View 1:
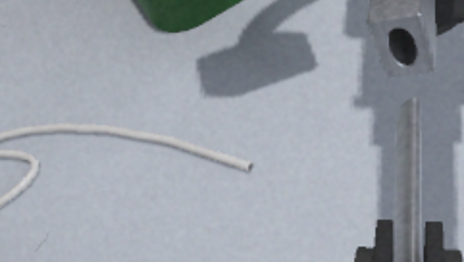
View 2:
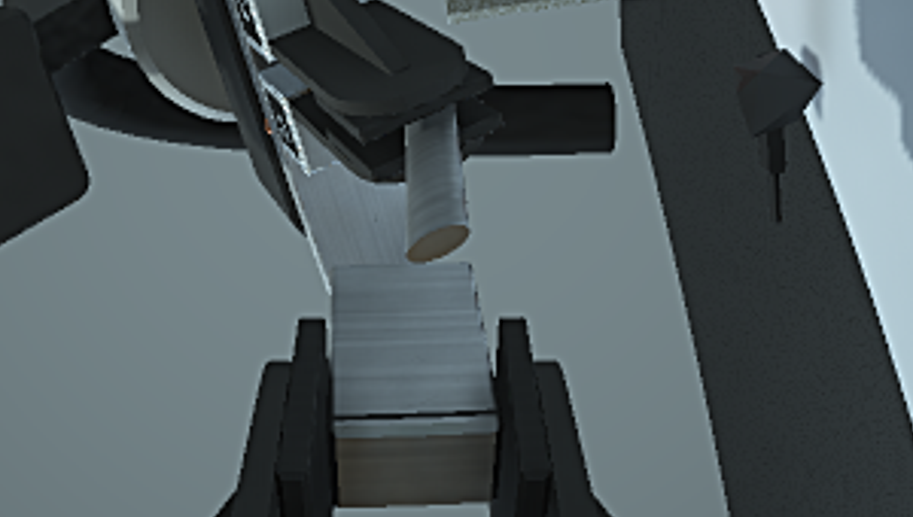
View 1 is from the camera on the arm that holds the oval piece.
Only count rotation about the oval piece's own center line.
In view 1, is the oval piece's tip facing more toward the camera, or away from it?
away

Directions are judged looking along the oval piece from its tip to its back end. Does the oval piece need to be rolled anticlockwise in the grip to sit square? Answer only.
no

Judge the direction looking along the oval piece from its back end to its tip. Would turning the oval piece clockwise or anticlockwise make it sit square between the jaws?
anticlockwise

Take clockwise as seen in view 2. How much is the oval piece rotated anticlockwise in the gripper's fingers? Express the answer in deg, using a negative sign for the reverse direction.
+16

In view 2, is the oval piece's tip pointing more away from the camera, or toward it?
toward

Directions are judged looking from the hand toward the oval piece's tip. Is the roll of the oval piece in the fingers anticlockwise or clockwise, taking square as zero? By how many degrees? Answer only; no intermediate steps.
clockwise, 16°
